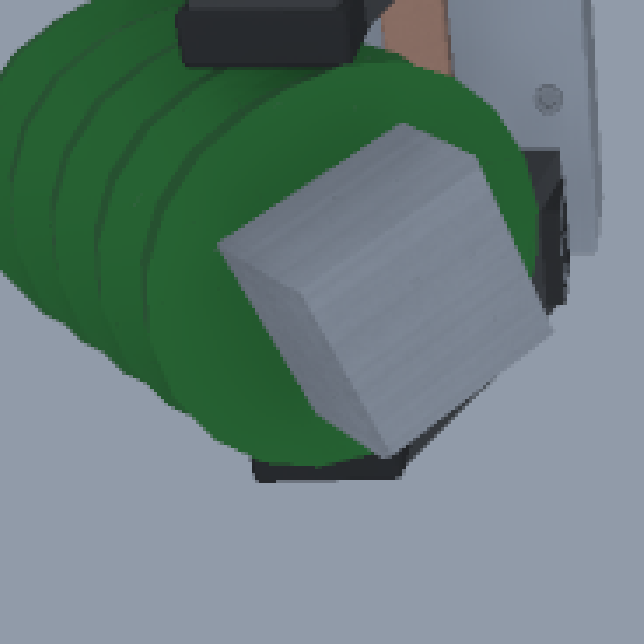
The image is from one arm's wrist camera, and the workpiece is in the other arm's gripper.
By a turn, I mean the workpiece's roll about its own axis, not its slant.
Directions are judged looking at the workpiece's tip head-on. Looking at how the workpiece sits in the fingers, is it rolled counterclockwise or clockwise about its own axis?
counterclockwise

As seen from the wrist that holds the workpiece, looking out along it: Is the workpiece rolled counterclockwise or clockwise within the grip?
clockwise

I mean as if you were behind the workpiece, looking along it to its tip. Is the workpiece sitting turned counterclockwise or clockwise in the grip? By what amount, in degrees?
clockwise, 19°

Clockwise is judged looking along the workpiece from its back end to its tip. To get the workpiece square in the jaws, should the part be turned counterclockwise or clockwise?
counterclockwise
